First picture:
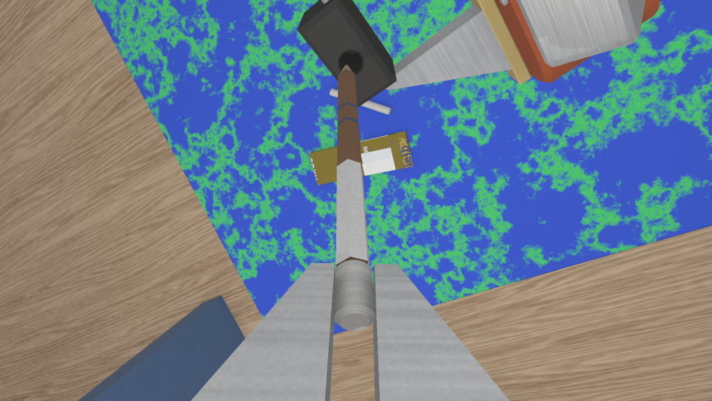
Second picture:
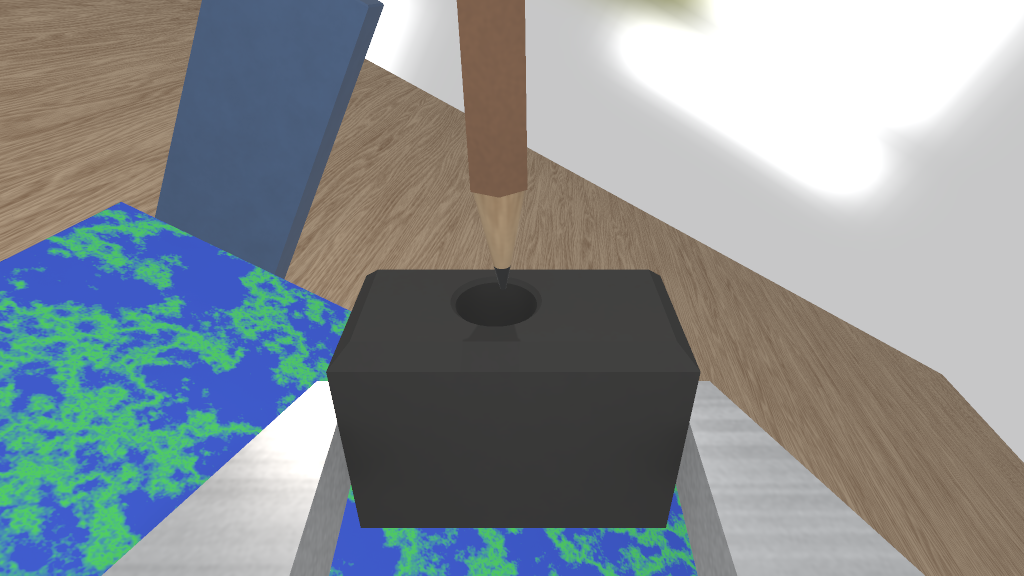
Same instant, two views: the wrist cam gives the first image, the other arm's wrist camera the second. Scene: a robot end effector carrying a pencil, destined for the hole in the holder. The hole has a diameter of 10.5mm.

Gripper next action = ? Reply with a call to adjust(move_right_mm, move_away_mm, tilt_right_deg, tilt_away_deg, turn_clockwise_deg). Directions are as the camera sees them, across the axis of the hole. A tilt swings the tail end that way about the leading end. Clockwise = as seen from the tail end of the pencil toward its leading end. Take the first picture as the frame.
adjust(2.0, -0.5, -2, 0, 0)
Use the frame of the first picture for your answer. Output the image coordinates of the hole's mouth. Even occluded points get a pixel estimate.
[351, 63]
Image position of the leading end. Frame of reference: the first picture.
[346, 64]
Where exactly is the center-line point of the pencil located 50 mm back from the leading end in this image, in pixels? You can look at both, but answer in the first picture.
[348, 120]
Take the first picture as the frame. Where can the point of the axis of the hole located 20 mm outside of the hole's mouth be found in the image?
[350, 81]
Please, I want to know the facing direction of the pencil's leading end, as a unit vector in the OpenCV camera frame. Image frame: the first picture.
[-0.03, -0.63, 0.78]
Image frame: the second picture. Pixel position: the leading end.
[503, 288]
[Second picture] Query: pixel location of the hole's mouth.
[496, 299]
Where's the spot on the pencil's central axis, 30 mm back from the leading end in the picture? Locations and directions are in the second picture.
[492, 41]
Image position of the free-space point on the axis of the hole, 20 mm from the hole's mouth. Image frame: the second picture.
[493, 147]
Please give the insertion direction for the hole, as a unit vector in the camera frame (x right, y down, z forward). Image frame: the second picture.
[0.00, 0.85, 0.53]
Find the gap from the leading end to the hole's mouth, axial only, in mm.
0.6 mm
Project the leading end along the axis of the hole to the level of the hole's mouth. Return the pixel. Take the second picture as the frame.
[503, 292]
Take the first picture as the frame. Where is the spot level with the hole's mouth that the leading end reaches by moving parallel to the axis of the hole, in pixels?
[346, 64]
